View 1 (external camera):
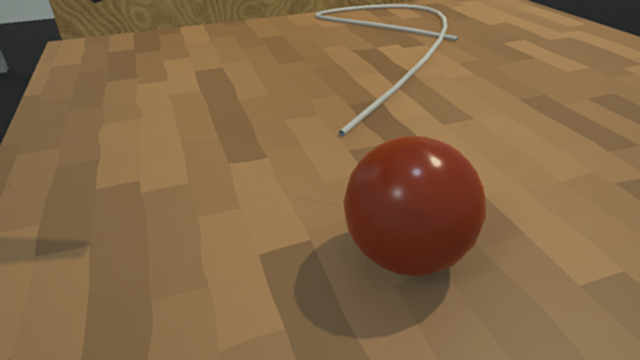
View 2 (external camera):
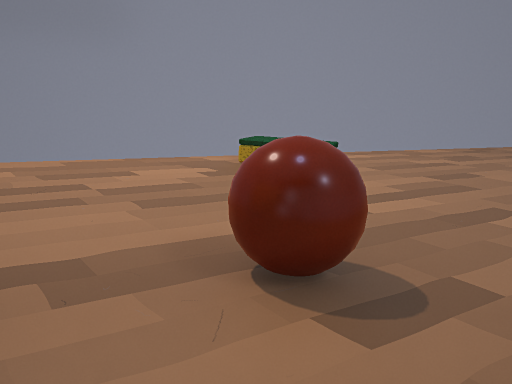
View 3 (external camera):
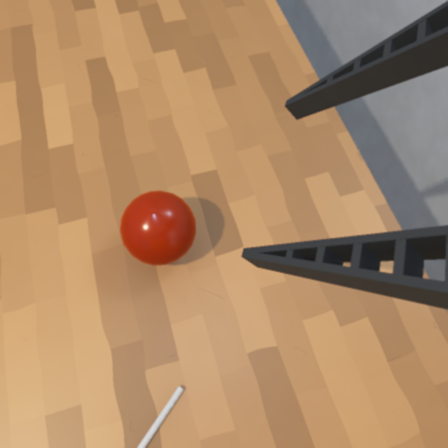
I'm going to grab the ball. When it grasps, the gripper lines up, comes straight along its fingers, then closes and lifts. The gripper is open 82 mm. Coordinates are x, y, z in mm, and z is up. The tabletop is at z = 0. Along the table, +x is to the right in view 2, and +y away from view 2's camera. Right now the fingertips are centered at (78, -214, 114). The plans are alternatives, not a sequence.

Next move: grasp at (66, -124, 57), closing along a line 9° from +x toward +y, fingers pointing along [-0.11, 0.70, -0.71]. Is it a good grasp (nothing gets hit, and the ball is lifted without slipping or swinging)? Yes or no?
No

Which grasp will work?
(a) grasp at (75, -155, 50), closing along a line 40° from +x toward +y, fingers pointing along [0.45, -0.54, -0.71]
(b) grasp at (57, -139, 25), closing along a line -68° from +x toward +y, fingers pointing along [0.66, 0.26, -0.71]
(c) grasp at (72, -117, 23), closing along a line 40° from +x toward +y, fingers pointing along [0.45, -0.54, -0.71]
(b)

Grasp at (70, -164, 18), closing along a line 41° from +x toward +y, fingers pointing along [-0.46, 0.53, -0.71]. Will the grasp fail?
Yes

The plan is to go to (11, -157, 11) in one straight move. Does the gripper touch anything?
Yes.

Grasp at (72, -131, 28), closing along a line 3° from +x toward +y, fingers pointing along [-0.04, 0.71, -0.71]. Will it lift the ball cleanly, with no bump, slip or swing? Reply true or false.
true

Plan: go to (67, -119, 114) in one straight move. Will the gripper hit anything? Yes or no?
No

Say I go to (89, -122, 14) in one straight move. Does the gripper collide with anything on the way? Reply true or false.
true

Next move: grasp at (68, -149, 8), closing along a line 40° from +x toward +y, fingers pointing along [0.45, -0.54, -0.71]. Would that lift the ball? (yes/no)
yes

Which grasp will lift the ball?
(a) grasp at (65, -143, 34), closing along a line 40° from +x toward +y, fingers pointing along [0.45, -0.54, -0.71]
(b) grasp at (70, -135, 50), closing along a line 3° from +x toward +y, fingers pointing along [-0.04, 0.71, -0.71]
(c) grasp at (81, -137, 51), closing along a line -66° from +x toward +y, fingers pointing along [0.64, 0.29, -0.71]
(a)

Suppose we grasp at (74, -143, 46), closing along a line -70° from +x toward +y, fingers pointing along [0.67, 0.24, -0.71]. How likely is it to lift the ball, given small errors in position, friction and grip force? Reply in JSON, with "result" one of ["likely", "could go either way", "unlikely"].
{"result": "could go either way"}
